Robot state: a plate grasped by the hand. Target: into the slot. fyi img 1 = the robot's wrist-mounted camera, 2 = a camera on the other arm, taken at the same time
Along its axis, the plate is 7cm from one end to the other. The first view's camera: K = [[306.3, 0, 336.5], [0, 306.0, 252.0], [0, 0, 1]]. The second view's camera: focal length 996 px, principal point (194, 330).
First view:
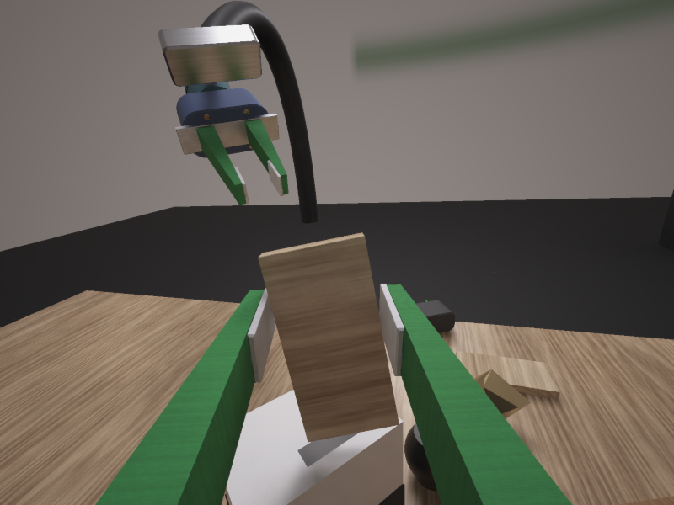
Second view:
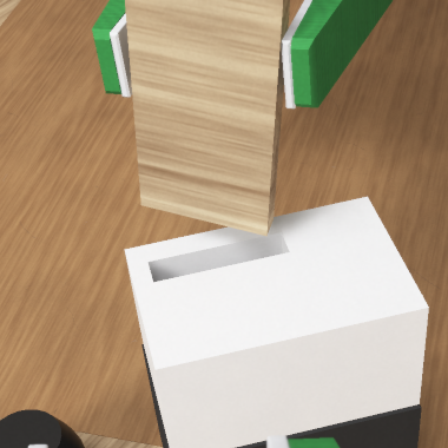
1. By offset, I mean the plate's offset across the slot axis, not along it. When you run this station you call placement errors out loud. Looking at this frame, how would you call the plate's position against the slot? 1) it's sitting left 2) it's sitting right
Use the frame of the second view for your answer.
1

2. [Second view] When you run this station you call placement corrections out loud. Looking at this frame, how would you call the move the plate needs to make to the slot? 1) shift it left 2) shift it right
2

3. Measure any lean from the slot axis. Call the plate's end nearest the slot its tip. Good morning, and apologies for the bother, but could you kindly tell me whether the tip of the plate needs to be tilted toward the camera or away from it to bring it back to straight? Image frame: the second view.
Toward

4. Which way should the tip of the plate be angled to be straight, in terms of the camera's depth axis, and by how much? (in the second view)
Toward the camera, 8°

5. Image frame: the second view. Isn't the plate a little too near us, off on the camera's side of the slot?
No

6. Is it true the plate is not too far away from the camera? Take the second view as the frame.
No

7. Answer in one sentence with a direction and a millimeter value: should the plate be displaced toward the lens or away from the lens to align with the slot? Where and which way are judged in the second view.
It should be displaced 7 mm toward the lens.

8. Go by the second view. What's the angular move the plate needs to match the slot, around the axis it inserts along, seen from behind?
32 degrees counterclockwise

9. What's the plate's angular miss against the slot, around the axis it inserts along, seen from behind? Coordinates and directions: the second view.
32 degrees clockwise

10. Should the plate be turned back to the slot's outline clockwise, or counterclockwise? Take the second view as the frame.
counterclockwise

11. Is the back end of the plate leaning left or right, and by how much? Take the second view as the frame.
Right, 4°

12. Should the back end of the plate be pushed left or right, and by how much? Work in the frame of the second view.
Left, 4°
